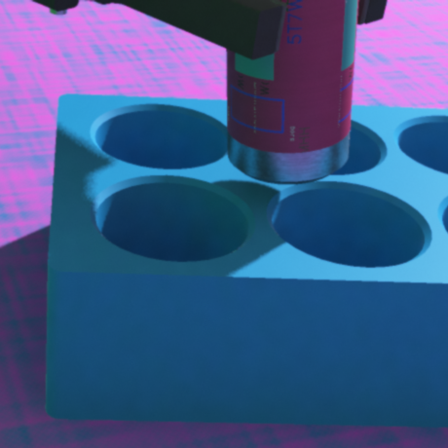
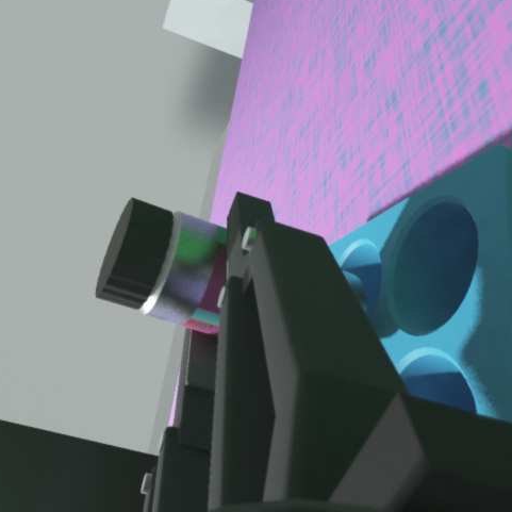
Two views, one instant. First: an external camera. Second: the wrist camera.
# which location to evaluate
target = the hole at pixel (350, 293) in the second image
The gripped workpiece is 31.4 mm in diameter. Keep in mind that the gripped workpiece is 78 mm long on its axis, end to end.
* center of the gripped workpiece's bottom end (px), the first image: (287, 159)
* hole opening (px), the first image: (348, 221)
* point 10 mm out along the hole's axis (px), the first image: (355, 187)
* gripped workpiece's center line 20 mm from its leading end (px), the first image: (289, 88)
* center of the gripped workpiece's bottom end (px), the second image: (342, 320)
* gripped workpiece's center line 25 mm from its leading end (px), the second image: (276, 299)
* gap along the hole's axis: 9 mm
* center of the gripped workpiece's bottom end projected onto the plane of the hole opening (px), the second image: (367, 328)
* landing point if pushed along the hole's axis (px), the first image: (282, 190)

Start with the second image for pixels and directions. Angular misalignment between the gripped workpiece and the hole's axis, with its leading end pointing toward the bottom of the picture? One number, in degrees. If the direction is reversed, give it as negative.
1.5

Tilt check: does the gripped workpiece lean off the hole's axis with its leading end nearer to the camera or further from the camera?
further

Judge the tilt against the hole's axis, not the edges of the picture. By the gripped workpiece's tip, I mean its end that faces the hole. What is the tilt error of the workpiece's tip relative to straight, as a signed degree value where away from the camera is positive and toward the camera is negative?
+7.0°

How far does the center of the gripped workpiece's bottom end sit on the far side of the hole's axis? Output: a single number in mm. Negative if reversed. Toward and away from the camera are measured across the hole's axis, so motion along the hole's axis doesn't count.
-19

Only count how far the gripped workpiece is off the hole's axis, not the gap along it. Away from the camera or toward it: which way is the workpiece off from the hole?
toward
